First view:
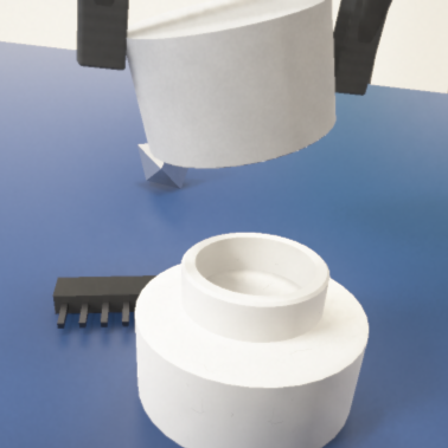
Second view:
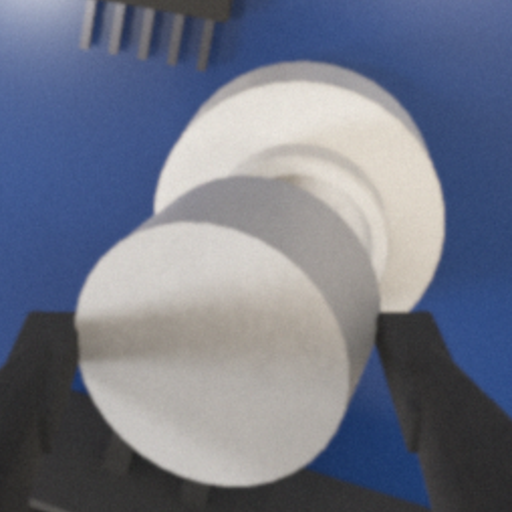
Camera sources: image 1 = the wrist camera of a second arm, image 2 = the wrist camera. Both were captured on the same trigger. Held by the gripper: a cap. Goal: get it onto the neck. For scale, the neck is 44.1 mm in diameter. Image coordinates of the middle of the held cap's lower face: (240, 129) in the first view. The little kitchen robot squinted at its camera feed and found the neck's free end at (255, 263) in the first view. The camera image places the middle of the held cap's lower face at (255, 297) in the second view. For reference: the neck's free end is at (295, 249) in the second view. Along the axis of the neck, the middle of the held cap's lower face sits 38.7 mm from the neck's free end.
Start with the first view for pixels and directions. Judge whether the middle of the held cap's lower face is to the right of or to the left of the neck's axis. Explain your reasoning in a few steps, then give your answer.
Leading end at (240, 129), neck at (255, 263)
Gap along the axis ≈ 38.7 mm
Pushed straight on, it lands at (231, 258)
Its miss has a component of 24.6 px to the left
Scale that way ≈ 3.33 px/mm
Offset = 24.6 / 3.33 = 7.4 mm
Final answer: left
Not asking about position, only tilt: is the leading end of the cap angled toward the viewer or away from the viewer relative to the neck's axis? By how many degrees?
5 degrees away
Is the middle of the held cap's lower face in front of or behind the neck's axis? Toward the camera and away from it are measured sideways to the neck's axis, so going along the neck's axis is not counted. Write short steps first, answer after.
The first view: leading end at (240, 129), neck at (255, 263)
The second view: leading end at (255, 297), neck at (295, 249)
Let g be the gap along the axis, d the offset away from the first view's camera, and s the offset to the right in the first view
s ≈ -7.4 mm
In the first view it looks 34.7 mm out along the axis: 0.88 g + 0.48 d + 0.01 s = 34.7
In the second view it looks 10.1 mm out along the axis: 0.35 g - 0.89 d + 0.28 s = 10.1
Solving: g = 38.7 mm, d = 1.5 mm
Final answer: behind
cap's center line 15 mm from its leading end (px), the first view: (232, 70)
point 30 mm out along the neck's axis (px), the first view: (265, 165)
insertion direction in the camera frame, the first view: [-0.04, 0.86, 0.52]
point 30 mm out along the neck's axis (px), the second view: (289, 301)
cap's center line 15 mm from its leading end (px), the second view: (231, 329)
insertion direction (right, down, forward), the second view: [0.10, -0.38, 0.92]
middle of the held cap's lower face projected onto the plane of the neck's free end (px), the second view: (269, 230)
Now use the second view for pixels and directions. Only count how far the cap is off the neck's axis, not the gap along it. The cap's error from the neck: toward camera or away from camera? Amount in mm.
Toward camera, 3.5 mm.
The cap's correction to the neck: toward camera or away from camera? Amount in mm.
Away from camera, 3.5 mm.
